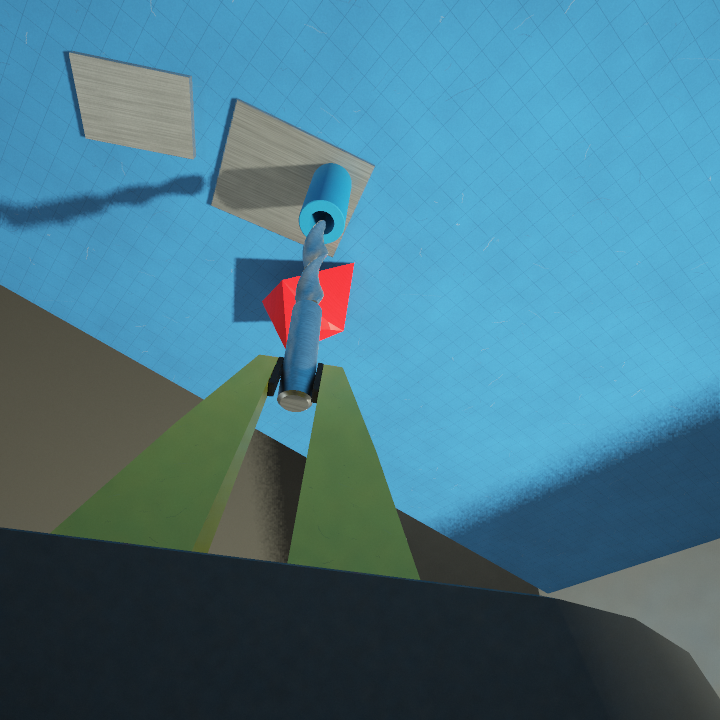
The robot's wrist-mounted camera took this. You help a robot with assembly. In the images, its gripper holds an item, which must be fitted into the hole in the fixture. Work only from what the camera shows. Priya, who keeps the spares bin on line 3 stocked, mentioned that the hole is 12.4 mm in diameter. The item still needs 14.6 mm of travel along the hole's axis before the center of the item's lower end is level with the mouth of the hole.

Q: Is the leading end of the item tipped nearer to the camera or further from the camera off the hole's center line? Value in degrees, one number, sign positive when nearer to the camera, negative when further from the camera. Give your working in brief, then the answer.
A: If it were straight, the item would be seen about 26° from end-on
It's seen about 33° from end-on
Its tail end leans 33 - 26 = 7° further from the camera, so its leading end points nearer to the camera
Answer: 7
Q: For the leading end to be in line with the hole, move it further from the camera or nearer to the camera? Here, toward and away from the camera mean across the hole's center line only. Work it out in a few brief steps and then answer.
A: Leading end at [318, 229], hole at [321, 223]
Gap along the axis ≈ 14.6 mm
Pushed straight in, it lands at [322, 216]
Its miss has a component of 6.7 px nearer to the camera
Scale that way ≈ 1.93 px/mm
Offset = 6.7 / 1.93 = 3.5 mm
Answer: further
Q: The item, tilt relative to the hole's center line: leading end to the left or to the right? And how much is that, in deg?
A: left, 4°
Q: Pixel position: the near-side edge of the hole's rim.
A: [324, 211]
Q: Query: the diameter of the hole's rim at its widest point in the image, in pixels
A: 26 px
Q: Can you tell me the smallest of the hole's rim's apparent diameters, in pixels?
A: 23 px
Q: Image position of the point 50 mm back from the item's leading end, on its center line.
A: [308, 301]
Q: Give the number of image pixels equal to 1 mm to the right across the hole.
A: 2.1
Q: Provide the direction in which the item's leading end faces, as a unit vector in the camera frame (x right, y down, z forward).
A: [0.02, -0.74, 0.67]
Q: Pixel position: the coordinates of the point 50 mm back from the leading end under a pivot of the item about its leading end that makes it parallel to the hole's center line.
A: [303, 288]
